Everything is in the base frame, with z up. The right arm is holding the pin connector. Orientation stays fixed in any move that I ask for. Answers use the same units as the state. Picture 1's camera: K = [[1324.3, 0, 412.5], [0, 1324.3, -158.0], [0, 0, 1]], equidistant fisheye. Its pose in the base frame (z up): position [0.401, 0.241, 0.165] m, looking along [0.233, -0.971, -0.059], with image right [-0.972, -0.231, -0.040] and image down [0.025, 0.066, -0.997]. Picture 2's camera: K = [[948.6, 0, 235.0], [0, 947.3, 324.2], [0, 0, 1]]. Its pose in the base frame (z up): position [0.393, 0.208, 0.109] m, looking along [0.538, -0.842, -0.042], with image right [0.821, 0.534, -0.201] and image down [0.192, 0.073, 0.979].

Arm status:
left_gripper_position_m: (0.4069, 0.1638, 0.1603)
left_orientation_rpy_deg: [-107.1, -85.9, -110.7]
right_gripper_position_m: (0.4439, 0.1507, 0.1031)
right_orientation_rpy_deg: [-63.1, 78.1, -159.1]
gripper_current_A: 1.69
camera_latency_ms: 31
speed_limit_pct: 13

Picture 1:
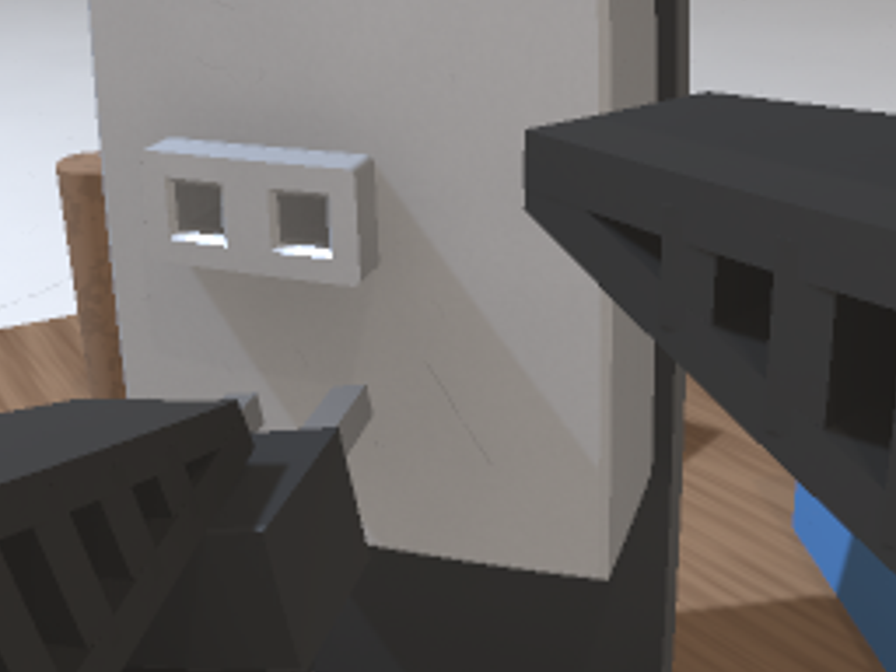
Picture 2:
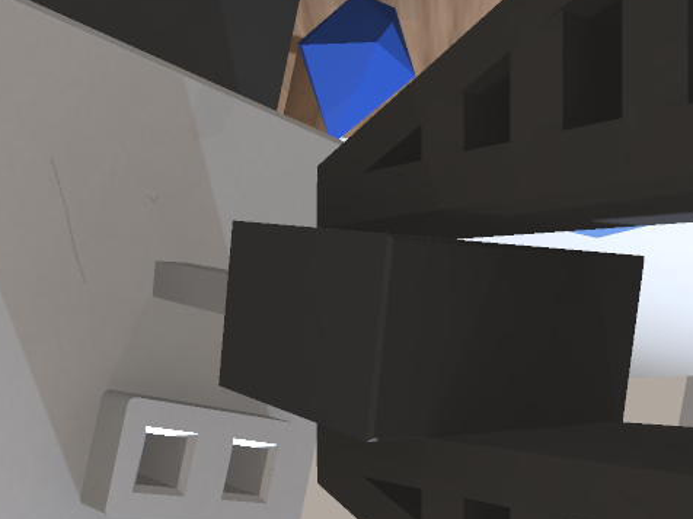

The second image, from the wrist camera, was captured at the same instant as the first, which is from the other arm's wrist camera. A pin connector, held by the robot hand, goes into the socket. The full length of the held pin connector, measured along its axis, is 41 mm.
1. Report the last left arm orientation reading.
[-107.1, -85.9, -110.7]
